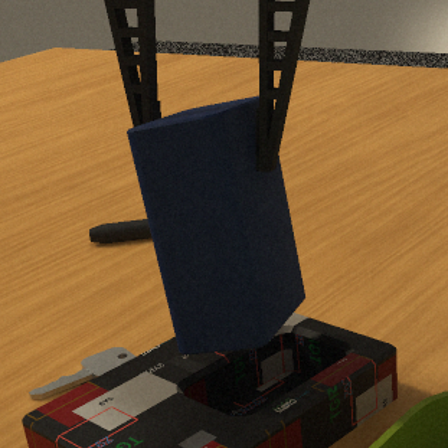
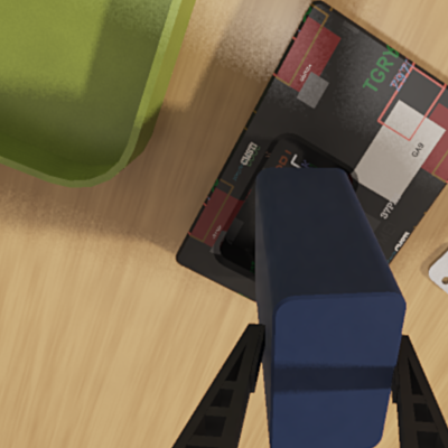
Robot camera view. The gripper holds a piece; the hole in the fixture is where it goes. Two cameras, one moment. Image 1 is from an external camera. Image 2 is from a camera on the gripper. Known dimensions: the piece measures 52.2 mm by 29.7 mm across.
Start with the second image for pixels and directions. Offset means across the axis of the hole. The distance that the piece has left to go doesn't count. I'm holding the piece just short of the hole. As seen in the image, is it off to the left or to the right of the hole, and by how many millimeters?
To the right, 6.0 mm
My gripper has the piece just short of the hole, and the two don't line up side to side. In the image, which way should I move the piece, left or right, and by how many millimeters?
Left, 6.0 mm
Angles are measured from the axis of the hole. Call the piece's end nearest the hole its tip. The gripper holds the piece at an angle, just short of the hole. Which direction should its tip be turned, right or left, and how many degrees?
Right, 9 degrees
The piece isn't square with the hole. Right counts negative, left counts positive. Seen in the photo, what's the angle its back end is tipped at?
-9°
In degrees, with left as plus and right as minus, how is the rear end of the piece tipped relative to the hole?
-9°
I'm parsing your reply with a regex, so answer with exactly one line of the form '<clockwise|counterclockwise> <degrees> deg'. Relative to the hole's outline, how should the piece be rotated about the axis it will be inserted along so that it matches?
clockwise 28 deg
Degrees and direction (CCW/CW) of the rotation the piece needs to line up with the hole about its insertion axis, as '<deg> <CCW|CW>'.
28 CW
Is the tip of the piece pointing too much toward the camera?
Yes
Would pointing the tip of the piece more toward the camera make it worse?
Yes
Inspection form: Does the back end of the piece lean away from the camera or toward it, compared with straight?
The back end leans 7° away from the camera.
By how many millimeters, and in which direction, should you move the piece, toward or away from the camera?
1.4 mm toward the camera
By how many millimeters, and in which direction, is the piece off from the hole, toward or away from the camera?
1.4 mm away from the camera
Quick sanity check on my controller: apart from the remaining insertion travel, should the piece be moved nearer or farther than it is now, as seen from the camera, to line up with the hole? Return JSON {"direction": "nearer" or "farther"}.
{"direction": "nearer"}
